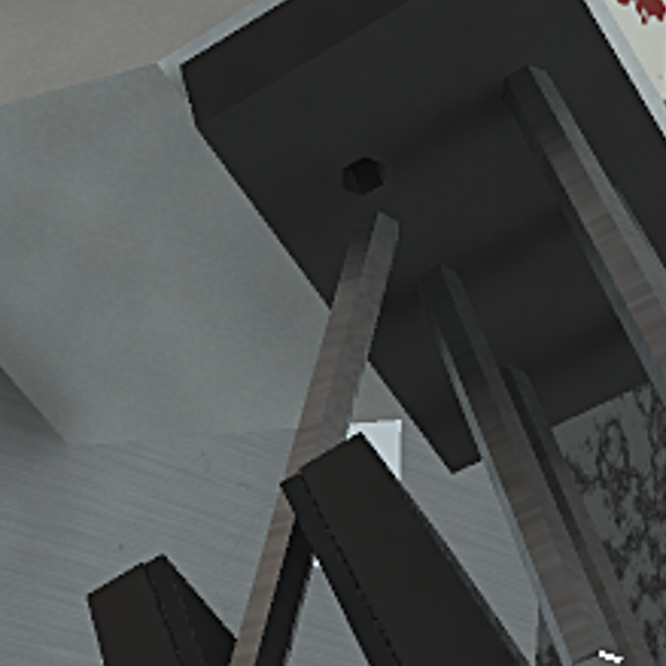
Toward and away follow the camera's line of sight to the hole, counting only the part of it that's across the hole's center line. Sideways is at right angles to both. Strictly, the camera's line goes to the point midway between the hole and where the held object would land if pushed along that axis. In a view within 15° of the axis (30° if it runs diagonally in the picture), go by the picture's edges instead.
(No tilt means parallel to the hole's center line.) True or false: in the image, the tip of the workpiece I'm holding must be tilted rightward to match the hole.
False
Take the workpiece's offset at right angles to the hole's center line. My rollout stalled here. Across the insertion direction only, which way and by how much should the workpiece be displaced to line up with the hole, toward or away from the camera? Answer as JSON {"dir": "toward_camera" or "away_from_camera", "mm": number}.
{"dir": "away_from_camera", "mm": 1.1}
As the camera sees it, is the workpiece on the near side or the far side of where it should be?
the near side
